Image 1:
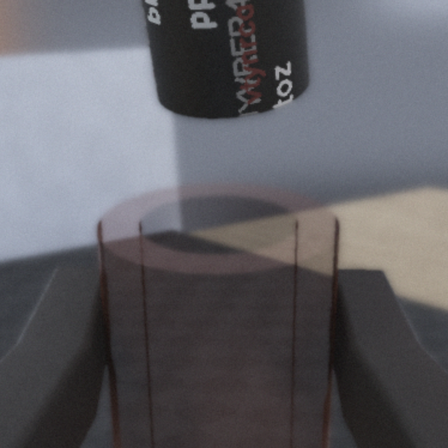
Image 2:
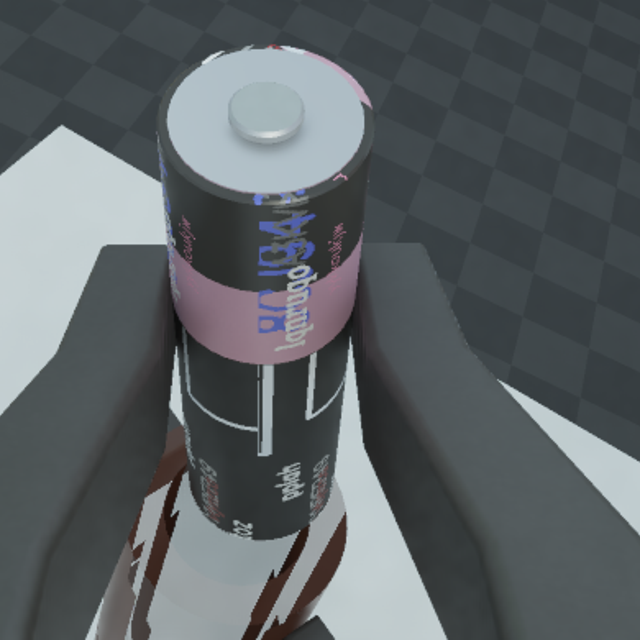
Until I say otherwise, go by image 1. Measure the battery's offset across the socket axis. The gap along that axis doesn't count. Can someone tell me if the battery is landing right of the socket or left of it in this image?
It's landing right of it.
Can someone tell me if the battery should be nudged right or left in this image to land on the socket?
It should be nudged left.
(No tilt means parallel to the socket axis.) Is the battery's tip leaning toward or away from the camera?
It's leaning away from the camera.
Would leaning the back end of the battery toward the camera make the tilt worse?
Yes
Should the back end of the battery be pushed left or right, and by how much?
Right, 6°
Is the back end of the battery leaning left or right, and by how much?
Left, 6°
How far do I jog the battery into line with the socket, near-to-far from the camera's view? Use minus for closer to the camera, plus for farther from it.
+1.4 mm
